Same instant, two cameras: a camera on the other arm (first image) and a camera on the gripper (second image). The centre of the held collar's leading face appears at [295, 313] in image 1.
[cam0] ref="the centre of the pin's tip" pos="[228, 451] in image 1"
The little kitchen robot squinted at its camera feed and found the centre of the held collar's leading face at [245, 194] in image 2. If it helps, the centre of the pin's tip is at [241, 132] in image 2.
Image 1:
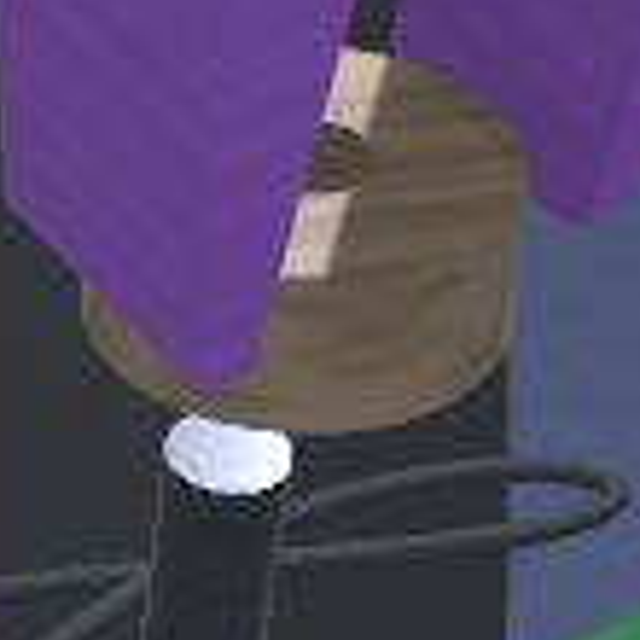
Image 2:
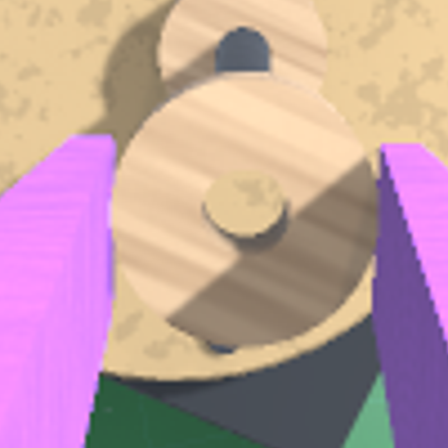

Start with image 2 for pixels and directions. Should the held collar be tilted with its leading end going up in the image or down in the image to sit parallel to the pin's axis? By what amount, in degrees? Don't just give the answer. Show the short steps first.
Leading end at [245, 194]
10 mm back along its center line: [245, 213]
If it were straight, that would be at [244, 224]
The difference has a component of 10.8 px up in the image
At about 11.02 px/mm, that's 10.8 / 11.02 = 1.0 mm
Its tail end leans asin(1.0 / 10) = 6° that way, so its leading end points down in the image
Final answer: Up, 6°
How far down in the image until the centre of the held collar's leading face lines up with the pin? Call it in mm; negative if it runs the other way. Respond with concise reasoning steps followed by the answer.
Leading end at [245, 194], pin at [241, 132]
Gap along the axis ≈ 12.1 mm
Pushed straight on, it lands at [245, 164]
Its miss has a component of 31.8 px down in the image
Scale that way ≈ 9.38 px/mm
Offset = 31.8 / 9.38 = 3.4 mm
Final answer: -3.4
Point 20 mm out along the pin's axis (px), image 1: [265, 168]
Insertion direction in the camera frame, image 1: [-0.09, 0.71, 0.70]
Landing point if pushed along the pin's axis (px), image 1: [271, 480]
